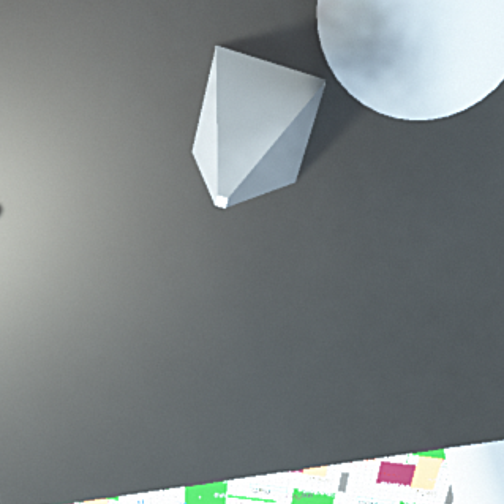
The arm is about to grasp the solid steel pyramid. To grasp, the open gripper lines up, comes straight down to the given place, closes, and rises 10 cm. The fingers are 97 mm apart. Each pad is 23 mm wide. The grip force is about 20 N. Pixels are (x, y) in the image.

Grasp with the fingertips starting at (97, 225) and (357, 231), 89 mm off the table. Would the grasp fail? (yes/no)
yes
